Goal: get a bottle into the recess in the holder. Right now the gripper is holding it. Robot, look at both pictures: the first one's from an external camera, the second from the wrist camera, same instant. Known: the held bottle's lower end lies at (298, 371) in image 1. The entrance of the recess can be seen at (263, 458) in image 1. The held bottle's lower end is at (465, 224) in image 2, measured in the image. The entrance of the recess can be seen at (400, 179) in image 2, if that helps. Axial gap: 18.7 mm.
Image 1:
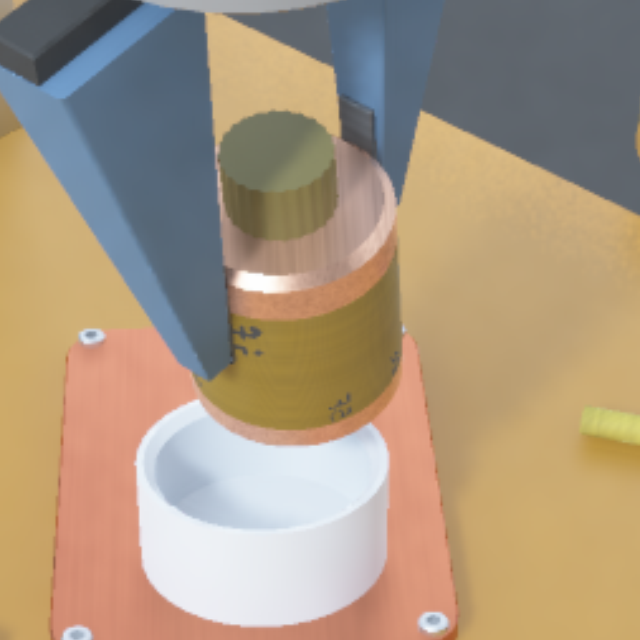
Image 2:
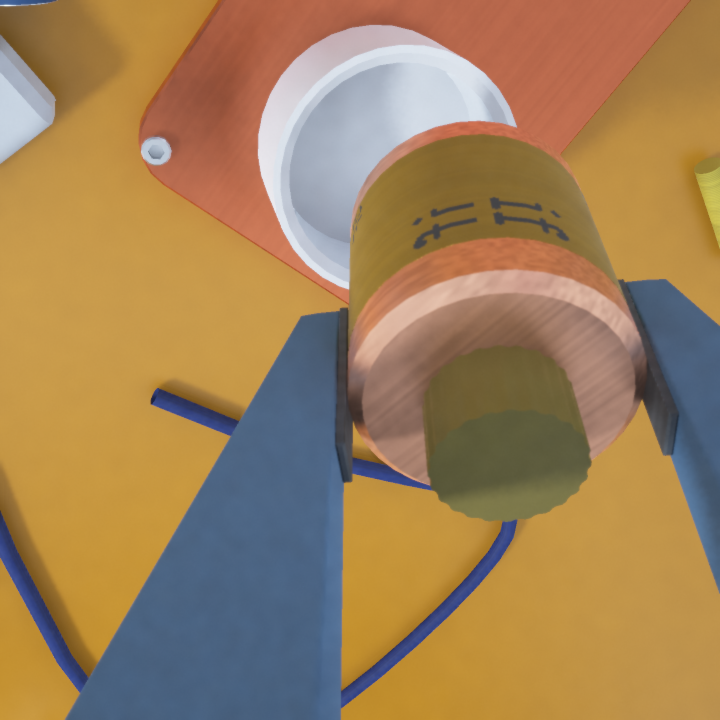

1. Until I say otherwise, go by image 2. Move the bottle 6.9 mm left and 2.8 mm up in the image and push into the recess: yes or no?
No. Tilt the bottle's rear end 13° right and 10° up in the image, pivoting on its leading end. Then make that move, and guide it straight in.
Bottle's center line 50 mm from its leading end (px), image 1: (279, 187)
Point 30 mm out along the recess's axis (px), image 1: (260, 329)
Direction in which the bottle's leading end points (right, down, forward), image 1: [-0.03, 0.61, 0.79]
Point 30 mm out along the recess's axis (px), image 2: (448, 236)
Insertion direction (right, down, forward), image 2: [-0.22, -0.49, 0.84]
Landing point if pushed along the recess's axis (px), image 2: (434, 190)
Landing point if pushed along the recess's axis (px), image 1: (299, 450)
